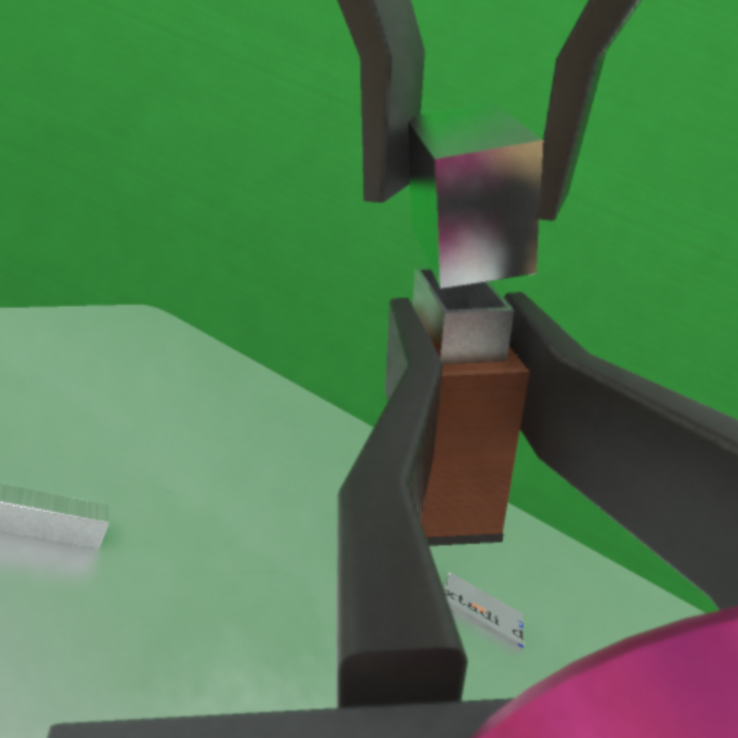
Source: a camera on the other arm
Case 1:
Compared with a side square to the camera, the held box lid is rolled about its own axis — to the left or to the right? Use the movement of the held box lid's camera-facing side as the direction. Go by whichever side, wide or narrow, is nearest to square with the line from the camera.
right
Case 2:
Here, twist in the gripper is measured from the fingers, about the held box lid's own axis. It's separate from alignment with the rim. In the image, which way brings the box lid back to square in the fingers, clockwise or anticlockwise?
clockwise
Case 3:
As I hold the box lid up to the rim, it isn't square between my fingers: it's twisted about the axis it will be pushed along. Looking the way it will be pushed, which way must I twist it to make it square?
Clockwise
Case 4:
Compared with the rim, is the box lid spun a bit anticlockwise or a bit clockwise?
clockwise
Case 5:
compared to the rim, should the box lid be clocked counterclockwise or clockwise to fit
counterclockwise
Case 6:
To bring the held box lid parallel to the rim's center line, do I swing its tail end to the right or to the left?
right
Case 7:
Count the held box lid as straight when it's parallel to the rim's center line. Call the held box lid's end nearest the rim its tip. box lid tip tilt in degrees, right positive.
6
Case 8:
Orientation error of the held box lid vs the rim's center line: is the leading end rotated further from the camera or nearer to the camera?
further
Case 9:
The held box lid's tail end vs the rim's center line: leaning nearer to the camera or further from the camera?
nearer
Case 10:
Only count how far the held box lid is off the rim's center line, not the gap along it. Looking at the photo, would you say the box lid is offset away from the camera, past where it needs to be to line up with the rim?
Yes
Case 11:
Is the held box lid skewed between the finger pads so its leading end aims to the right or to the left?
right
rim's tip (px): (460,287)
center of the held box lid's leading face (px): (468,250)
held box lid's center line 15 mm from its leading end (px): (467,181)
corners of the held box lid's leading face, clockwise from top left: (412,230), (492,217), (536,274), (440,289)
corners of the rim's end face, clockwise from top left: (415,267), (473,265), (514,310), (444,313)
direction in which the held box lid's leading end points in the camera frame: [0.17, 0.83, 0.53]
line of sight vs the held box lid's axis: 64°
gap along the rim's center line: 0.0056 m
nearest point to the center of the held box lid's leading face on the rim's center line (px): (463,261)
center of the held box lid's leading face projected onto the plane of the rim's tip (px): (465,274)
